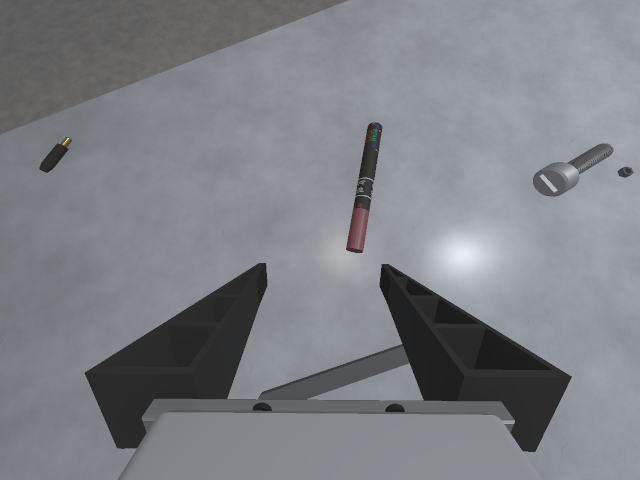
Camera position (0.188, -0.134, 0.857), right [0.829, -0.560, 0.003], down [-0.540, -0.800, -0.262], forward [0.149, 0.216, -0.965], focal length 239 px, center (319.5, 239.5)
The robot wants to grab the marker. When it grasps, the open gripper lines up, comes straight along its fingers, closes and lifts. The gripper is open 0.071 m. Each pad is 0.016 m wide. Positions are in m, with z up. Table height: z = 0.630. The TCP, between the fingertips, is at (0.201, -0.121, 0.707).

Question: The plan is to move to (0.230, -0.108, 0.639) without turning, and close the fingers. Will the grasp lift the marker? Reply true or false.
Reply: false

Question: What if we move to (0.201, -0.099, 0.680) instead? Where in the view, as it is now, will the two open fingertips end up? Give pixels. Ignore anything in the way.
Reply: (259, 254) and (353, 255)

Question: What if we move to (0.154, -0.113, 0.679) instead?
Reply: (212, 307) and (311, 307)

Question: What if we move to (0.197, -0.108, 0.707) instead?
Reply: (251, 260) and (363, 261)
